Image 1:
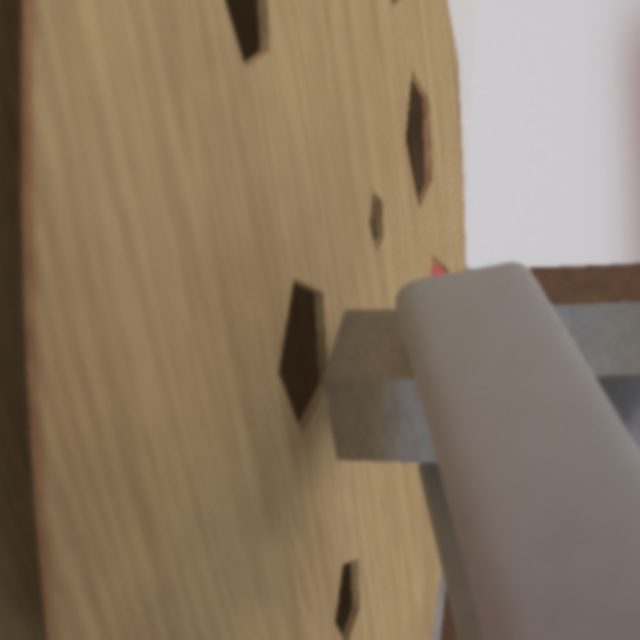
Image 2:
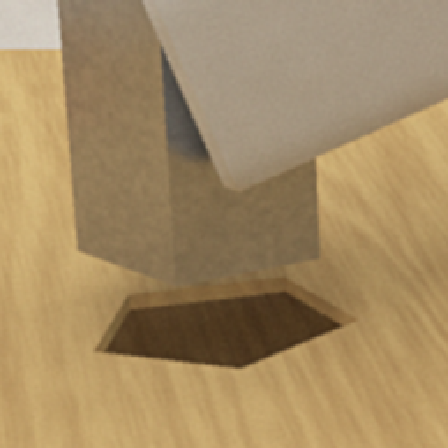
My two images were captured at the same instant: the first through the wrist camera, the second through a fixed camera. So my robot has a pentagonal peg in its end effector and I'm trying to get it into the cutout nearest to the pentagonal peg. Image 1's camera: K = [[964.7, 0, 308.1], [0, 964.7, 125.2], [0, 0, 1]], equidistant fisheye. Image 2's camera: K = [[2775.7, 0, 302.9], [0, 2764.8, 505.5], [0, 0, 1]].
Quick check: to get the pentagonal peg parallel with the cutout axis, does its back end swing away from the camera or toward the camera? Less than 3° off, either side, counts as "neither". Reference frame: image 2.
neither
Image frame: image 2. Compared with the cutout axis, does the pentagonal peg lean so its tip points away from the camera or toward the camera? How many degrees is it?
away, 1°
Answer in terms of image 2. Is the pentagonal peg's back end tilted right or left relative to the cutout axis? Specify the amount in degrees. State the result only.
right, 1°
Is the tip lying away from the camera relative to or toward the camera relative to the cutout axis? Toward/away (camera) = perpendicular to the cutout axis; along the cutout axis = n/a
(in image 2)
away
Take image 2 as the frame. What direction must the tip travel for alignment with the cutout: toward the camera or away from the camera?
toward
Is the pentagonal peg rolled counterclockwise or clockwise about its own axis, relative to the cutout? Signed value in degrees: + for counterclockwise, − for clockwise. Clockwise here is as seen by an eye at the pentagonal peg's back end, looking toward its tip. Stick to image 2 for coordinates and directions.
-21
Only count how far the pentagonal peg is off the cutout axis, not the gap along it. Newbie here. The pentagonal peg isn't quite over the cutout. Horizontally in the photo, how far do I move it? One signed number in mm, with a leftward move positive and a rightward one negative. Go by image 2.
-0.7 mm
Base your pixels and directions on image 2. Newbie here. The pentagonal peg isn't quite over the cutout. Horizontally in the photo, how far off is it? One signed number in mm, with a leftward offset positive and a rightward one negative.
+0.7 mm
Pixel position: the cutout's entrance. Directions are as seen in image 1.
(306, 352)
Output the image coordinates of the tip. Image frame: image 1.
(348, 387)
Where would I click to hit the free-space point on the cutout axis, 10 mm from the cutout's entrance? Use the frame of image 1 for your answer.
(364, 353)
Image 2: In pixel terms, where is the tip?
(207, 241)
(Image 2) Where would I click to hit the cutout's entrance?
(221, 321)
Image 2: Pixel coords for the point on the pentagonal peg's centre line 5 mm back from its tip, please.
(204, 194)
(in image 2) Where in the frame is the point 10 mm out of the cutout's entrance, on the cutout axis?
(213, 227)
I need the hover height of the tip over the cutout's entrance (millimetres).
6.4 mm
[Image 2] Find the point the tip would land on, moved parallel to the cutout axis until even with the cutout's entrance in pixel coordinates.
(212, 299)
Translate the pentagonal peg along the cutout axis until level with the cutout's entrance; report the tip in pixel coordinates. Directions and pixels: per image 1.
(312, 386)
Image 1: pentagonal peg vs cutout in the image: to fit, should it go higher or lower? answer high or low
high
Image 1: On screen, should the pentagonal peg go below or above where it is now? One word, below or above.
above
